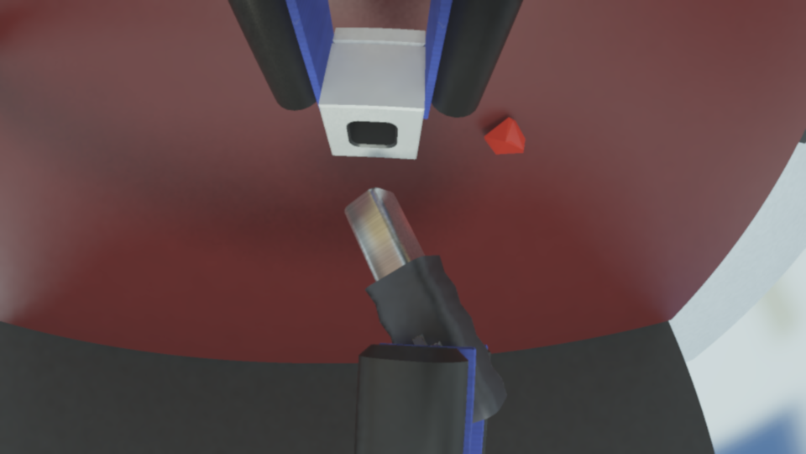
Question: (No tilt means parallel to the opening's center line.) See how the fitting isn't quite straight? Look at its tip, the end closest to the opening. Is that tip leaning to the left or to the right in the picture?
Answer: Left

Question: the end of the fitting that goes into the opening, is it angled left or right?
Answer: left

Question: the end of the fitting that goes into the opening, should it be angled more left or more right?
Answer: right

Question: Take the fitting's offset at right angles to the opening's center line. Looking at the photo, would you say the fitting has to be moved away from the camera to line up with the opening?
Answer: No

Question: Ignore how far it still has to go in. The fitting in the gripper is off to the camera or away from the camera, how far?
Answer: Away from the camera, 3.6 mm.

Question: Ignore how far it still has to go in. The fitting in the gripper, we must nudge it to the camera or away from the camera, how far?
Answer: To the camera, 3.6 mm.

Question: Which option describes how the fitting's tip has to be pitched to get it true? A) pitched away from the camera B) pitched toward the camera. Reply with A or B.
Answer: B

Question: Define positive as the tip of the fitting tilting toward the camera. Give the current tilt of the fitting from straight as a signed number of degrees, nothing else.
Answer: -5

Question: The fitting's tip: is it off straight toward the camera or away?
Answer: Away, by 5°.

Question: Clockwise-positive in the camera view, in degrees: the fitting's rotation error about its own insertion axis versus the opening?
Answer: -34°

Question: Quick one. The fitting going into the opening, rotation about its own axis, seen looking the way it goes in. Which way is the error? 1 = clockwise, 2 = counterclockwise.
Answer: 2

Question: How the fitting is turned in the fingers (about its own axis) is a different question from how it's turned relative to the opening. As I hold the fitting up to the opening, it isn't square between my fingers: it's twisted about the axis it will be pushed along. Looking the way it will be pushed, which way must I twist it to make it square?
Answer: Clockwise
